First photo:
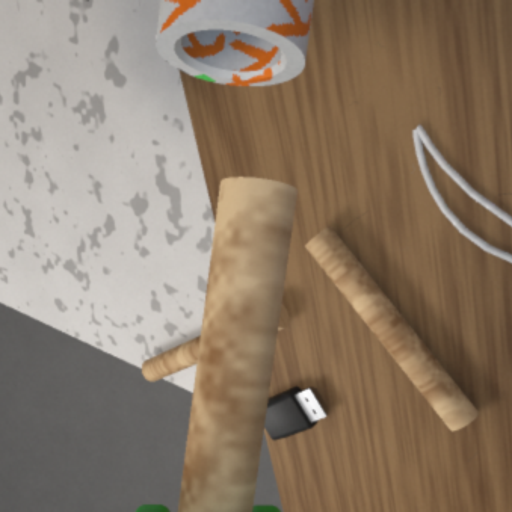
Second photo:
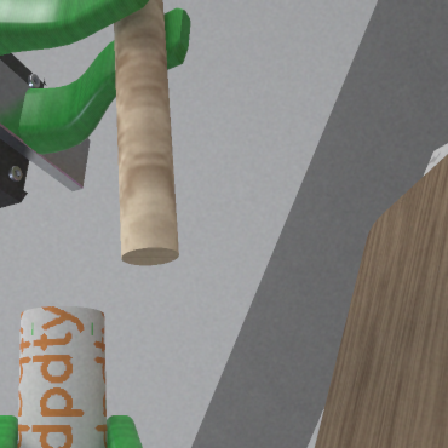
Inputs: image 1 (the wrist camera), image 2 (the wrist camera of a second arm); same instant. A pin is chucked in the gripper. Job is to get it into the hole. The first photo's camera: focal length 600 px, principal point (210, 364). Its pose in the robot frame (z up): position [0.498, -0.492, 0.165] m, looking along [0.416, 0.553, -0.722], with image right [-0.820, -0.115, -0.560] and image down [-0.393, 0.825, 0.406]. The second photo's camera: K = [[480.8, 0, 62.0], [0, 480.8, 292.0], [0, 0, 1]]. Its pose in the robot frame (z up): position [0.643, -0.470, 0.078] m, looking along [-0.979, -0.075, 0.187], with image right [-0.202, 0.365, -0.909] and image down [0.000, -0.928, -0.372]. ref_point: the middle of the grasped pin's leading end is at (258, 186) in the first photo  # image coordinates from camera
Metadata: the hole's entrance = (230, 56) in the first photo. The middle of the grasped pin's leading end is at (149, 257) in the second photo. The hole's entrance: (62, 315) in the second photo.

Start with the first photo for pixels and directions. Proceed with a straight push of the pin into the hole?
No. Shift the pin 6 mm left and 18 mm towards the camera. Then slide it straight in.
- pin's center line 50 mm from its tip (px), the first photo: (216, 502)
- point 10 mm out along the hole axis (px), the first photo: (219, 141)
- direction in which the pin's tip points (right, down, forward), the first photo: [0.13, -0.99, -0.09]
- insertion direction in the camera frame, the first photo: [0.13, -0.99, -0.09]
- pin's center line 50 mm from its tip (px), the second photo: (140, 54)
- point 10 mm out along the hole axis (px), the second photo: (62, 271)
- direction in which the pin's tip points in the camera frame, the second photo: [0.00, 0.97, -0.25]
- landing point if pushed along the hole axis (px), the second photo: (152, 308)
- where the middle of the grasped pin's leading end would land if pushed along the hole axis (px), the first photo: (268, 113)
